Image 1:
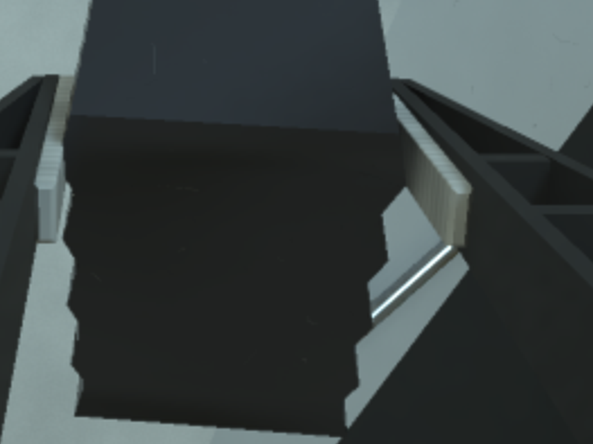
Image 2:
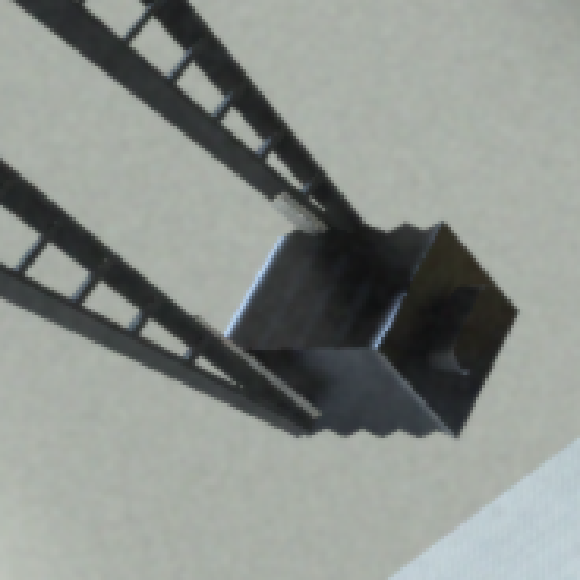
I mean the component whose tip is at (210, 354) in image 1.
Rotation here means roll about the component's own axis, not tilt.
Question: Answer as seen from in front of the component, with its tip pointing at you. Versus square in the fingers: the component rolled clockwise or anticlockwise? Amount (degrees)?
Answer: anticlockwise, 5°
